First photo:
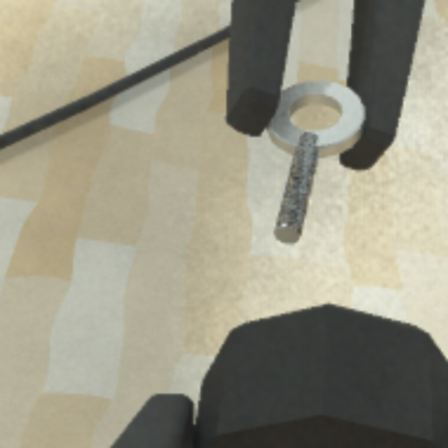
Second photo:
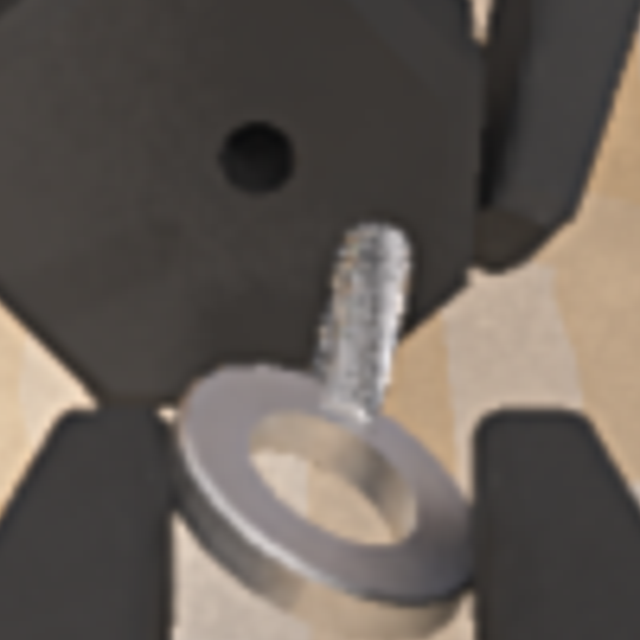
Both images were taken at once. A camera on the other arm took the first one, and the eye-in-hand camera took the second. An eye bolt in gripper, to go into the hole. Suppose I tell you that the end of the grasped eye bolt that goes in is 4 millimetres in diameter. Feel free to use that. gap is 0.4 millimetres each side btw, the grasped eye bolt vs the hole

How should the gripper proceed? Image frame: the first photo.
Tilt the eye bolt's rear end 6.5° to the left and 2.7° nearer to the camera, pivoting on its leading end. Move the eye bolt 6 mm to the right and 4 mm further from the camera. Then push it straight in.
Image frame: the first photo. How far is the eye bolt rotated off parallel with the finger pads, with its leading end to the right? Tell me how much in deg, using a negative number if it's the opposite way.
-7.0
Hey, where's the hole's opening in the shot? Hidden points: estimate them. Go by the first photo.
(320, 357)
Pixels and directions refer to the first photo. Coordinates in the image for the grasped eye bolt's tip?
(286, 235)
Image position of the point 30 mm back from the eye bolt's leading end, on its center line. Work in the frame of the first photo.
(321, 95)
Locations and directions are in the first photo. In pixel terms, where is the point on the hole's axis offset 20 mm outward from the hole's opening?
(327, 234)
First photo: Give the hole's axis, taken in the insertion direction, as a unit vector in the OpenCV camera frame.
[-0.05, 0.63, -0.78]
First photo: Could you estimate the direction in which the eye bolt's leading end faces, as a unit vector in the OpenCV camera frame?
[-0.16, 0.58, -0.80]
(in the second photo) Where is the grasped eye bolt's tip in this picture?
(376, 256)
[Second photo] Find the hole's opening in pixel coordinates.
(257, 158)
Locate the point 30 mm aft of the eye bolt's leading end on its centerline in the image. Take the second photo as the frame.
(308, 562)
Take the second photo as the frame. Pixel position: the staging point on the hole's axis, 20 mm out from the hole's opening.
(250, 316)
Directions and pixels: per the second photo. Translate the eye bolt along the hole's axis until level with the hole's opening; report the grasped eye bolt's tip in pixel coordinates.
(370, 133)
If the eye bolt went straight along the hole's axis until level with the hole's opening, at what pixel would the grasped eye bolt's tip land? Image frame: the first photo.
(277, 337)
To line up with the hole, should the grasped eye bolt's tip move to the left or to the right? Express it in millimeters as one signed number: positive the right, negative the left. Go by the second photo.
-7
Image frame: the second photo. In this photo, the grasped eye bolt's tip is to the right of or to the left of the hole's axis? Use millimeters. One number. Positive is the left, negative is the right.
-7
